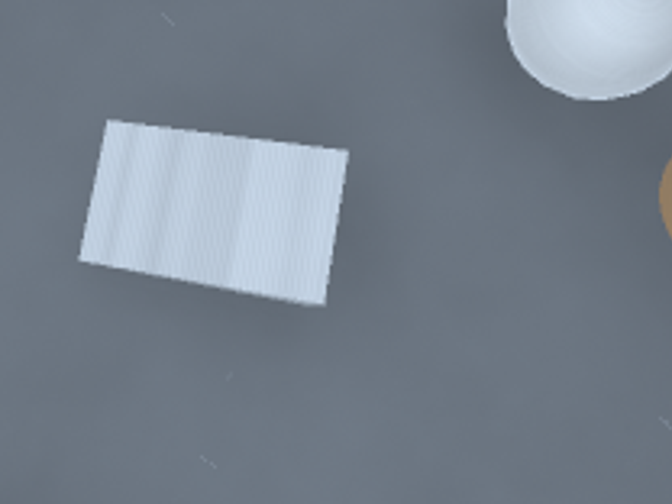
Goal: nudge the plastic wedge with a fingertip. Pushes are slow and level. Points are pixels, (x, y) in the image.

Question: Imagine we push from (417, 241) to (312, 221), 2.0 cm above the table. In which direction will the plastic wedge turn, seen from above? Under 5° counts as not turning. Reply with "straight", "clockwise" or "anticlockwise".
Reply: straight

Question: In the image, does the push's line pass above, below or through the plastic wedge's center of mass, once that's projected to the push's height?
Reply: Through it

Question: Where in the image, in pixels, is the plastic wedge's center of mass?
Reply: (239, 215)

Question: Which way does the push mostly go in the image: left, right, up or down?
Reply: left
